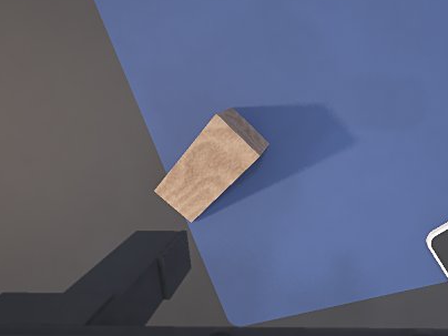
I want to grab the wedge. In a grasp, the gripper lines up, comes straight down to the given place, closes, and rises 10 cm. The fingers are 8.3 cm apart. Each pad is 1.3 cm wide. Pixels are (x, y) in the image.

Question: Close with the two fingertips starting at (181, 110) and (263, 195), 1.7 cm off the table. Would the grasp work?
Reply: Yes
